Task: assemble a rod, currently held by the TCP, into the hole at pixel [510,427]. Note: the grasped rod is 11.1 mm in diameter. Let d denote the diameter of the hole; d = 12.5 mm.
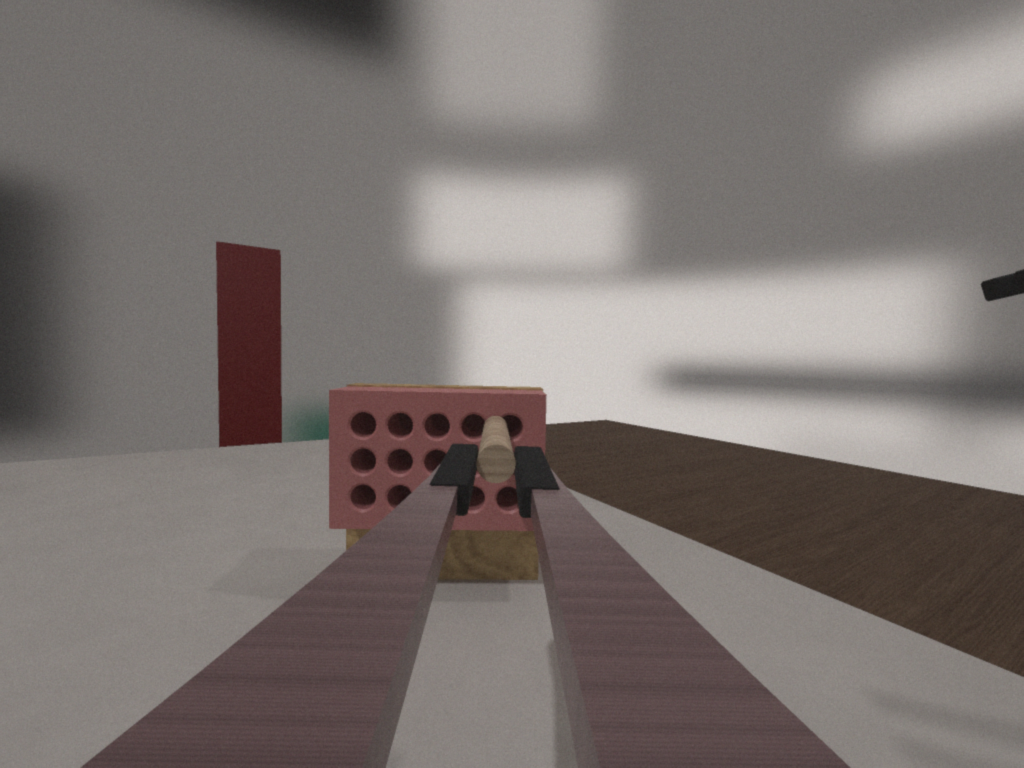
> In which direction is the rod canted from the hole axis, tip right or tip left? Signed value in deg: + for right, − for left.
-0.7
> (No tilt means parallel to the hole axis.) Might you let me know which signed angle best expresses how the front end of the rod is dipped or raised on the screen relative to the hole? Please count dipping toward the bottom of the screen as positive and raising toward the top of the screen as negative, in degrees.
+2.1°
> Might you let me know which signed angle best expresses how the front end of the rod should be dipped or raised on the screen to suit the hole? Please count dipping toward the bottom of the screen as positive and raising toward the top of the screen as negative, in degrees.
-2.1°
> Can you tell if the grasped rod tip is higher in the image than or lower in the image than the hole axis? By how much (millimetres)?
higher, 0.7 mm
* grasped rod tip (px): (495, 427)
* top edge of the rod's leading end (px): (495, 415)
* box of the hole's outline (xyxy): [497, 415, 522, 440]
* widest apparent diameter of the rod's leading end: 23 px
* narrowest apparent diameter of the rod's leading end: 22 px
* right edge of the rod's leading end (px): (506, 427)
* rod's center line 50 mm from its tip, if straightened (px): (494, 448)
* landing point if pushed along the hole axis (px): (495, 426)
